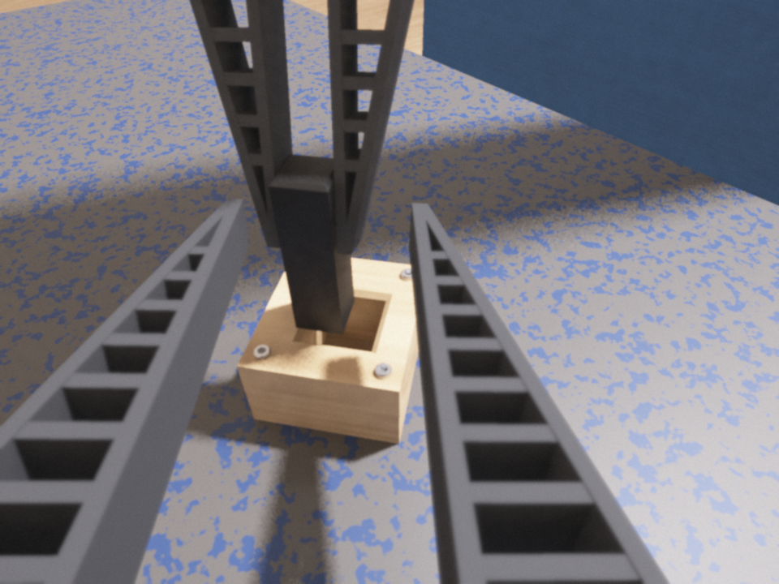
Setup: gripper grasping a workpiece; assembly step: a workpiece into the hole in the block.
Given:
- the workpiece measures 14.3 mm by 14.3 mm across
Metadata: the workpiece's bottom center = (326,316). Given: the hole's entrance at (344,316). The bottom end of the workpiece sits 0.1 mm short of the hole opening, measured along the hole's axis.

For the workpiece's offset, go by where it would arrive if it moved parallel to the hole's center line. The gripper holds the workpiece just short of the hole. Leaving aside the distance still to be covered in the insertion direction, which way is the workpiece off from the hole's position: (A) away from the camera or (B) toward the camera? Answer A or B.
A
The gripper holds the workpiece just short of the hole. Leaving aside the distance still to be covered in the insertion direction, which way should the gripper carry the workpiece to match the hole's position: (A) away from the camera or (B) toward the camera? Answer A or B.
B
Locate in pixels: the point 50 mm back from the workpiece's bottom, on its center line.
(306,170)
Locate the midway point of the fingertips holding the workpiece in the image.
(316,242)
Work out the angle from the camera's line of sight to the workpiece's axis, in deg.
44.1°
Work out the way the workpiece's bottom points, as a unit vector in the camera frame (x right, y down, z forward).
[0.01, 0.72, 0.69]
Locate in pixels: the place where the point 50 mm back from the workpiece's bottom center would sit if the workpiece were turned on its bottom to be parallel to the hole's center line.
(306,170)
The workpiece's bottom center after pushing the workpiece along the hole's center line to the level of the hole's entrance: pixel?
(326,316)
